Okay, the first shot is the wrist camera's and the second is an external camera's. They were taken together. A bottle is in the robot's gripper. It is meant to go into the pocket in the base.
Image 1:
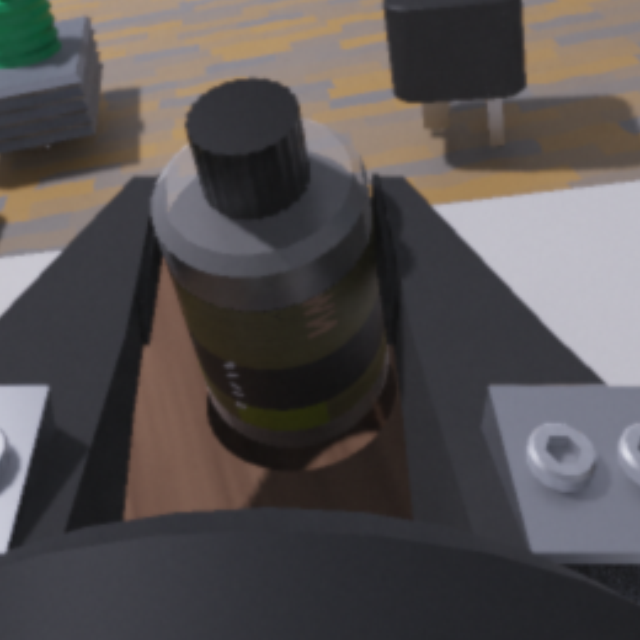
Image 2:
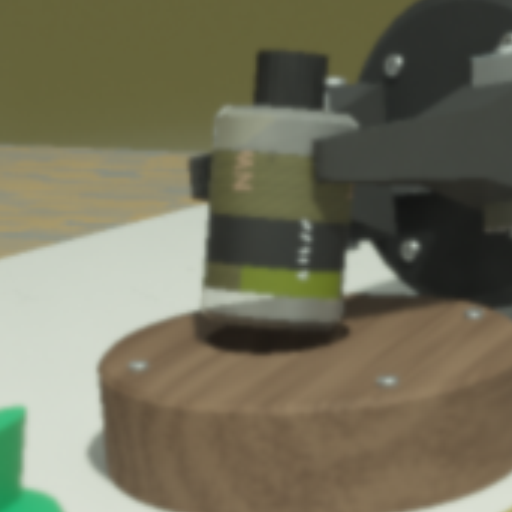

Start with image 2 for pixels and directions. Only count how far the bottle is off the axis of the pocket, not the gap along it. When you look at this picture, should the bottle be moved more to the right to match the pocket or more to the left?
right
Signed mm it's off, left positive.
1.7 mm
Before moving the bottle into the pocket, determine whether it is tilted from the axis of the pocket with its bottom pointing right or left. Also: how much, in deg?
9 degrees left
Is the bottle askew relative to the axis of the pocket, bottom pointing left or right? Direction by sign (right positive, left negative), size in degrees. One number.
-9
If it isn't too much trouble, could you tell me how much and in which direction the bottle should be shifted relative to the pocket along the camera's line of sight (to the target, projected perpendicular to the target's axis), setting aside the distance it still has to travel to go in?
1.7 mm away from the camera
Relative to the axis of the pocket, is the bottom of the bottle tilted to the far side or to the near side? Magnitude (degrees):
10 degrees to the near side
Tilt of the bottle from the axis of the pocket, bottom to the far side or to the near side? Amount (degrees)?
10 degrees to the near side
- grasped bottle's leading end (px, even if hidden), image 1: (297, 365)
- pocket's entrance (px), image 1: (300, 390)
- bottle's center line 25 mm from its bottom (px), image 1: (276, 270)
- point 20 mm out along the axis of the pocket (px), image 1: (282, 295)
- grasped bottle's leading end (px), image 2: (269, 323)
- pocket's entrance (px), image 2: (277, 335)
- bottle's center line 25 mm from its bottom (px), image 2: (279, 207)
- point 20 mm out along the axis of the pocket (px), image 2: (272, 244)
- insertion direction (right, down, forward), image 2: [0.08, 0.92, 0.38]
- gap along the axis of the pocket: 3.2 mm
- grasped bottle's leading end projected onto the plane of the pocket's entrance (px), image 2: (270, 337)
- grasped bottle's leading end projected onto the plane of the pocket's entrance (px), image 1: (300, 380)
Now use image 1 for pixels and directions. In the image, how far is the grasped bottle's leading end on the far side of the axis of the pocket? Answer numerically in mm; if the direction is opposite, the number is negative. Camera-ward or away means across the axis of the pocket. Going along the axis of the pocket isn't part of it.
2.4
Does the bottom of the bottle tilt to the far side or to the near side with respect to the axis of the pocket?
far side
